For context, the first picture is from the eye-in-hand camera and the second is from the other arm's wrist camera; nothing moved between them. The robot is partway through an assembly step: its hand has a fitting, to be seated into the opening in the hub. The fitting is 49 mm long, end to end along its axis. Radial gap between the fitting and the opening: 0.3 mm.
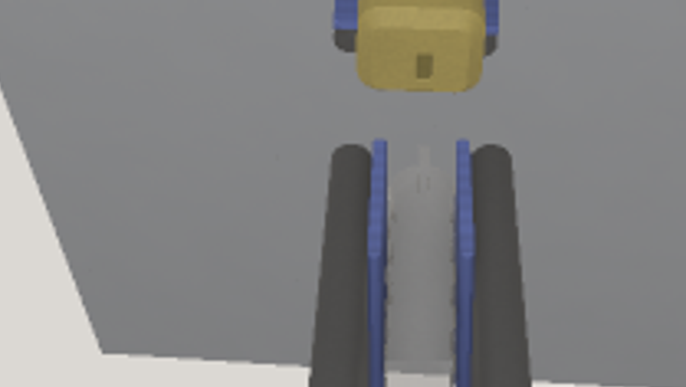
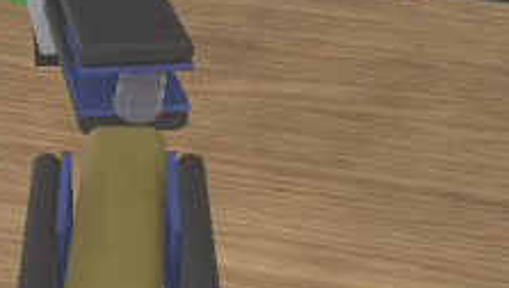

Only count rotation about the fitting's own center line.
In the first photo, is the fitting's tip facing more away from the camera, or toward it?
Away
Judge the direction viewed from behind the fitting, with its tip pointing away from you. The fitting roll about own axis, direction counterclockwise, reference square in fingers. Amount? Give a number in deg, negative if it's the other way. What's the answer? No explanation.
0.0
